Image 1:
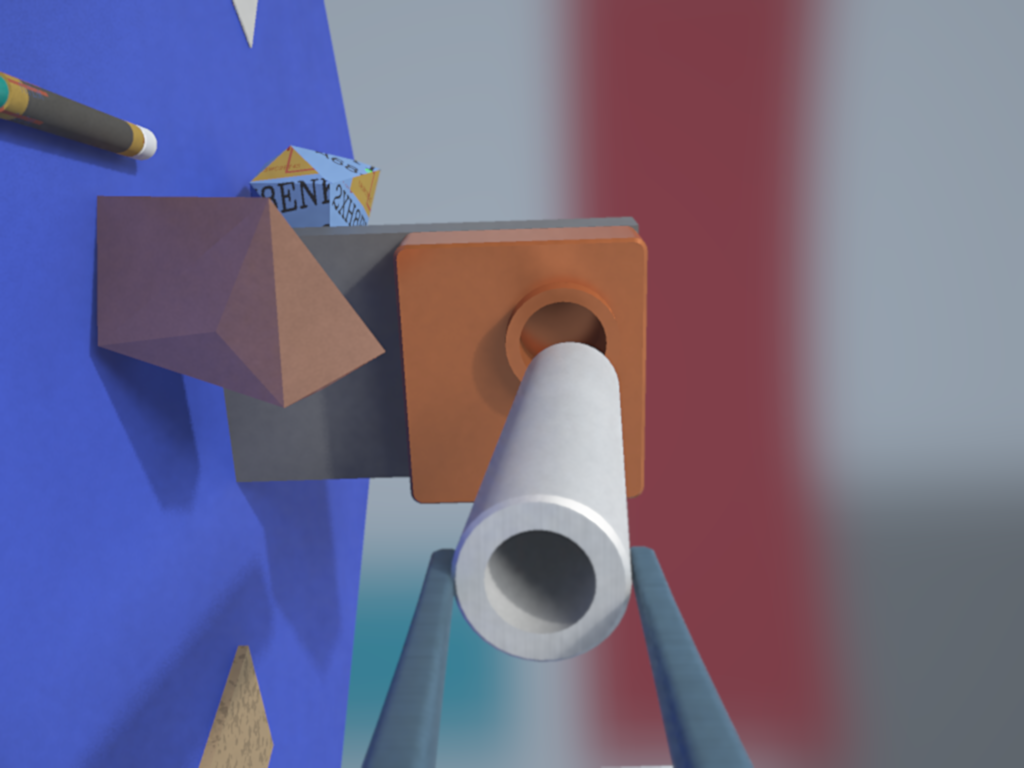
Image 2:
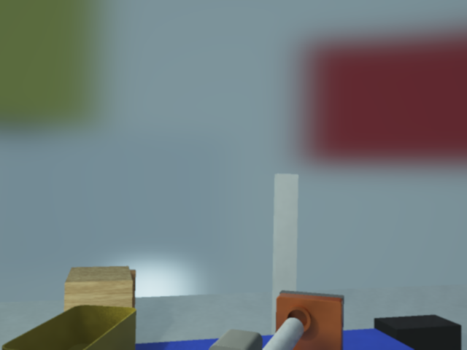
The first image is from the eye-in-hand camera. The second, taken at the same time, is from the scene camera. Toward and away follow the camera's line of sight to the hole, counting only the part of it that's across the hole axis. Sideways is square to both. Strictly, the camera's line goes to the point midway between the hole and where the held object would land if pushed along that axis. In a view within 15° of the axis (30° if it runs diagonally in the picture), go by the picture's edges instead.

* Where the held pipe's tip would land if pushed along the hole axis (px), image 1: (563, 349)
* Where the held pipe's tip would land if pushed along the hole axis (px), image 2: (298, 320)
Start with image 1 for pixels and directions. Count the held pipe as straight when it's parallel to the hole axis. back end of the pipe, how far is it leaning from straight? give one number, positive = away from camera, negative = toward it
-7°
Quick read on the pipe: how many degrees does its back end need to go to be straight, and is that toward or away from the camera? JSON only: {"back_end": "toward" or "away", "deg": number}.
{"back_end": "away", "deg": 7}
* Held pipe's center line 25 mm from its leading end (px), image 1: (566, 413)
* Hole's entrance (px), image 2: (297, 319)
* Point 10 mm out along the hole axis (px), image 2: (296, 321)
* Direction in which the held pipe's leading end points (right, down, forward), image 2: [0.37, -0.06, 0.93]
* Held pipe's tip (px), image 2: (293, 328)
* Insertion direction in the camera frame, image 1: [0.00, -0.32, 0.95]
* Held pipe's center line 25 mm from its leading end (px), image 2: (288, 335)
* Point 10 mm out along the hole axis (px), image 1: (564, 353)
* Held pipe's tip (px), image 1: (570, 390)
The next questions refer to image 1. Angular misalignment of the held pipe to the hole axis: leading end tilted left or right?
Right
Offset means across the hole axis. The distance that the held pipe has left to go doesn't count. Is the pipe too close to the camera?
No.
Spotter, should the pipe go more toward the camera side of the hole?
Yes
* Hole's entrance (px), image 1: (563, 344)
